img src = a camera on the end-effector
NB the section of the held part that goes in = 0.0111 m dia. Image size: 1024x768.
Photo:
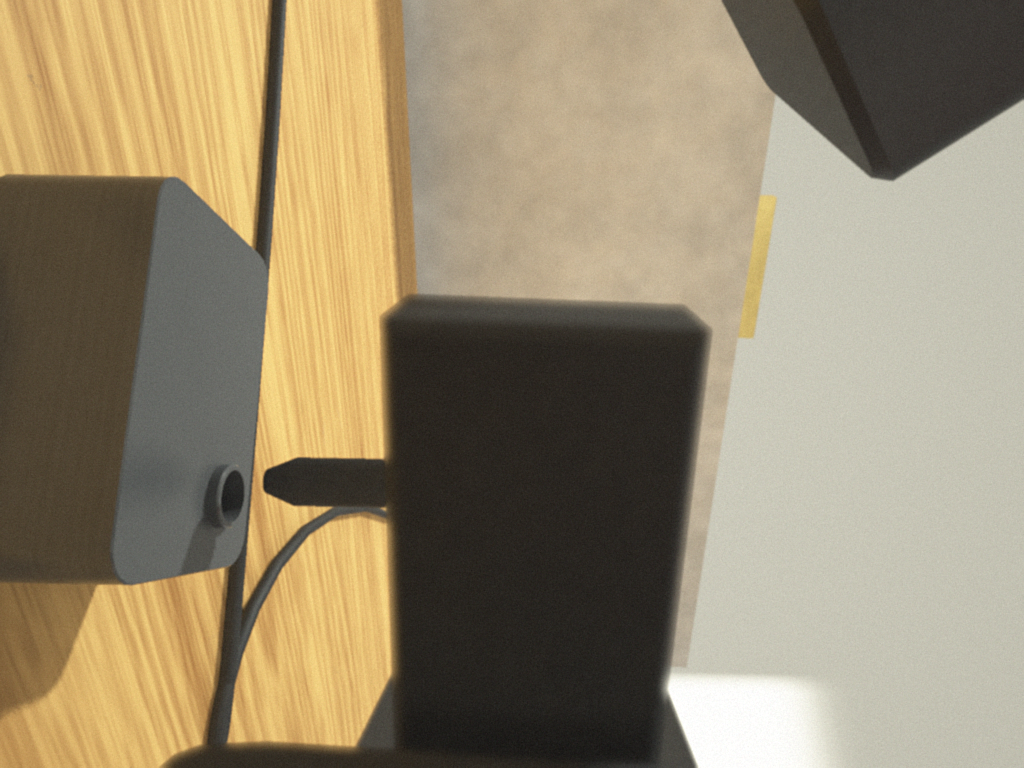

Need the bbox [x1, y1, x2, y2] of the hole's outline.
[221, 470, 244, 522]
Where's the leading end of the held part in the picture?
(267, 480)
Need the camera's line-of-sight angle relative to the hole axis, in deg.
66.0 degrees
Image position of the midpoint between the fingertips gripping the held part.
(538, 472)
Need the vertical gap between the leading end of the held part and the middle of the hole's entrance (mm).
7.4 mm
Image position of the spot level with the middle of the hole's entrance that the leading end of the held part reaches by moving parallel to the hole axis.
(235, 480)
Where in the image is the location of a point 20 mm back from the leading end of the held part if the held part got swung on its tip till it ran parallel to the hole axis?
(354, 482)
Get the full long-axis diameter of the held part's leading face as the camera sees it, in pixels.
25 px
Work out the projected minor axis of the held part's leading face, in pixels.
10 px
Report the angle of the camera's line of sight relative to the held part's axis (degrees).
68.4 degrees
